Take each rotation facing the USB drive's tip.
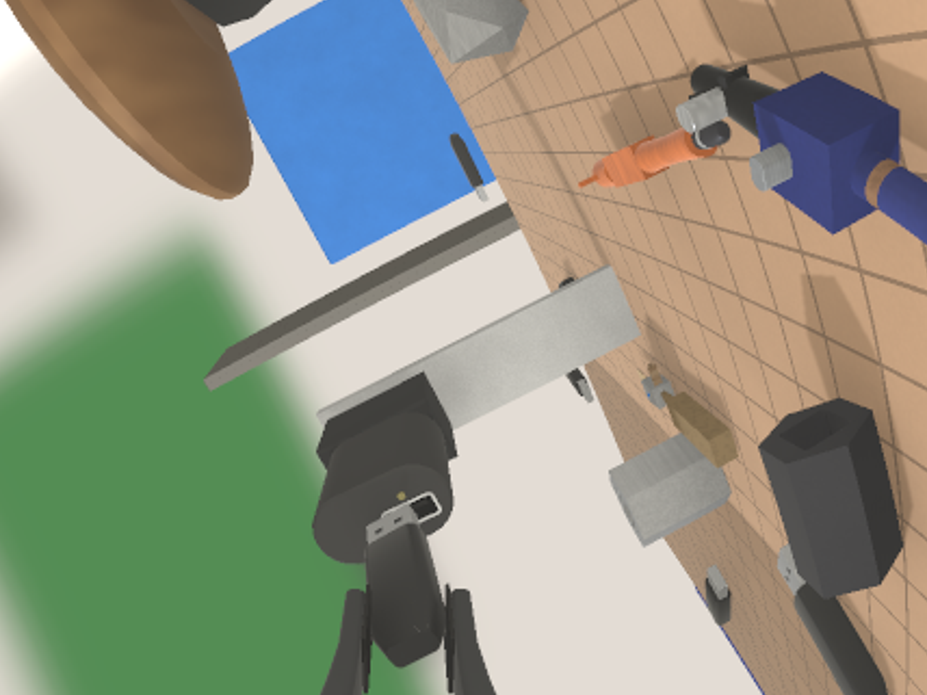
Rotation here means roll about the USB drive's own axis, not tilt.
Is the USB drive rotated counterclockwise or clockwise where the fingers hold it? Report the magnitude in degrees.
Clockwise, 30°
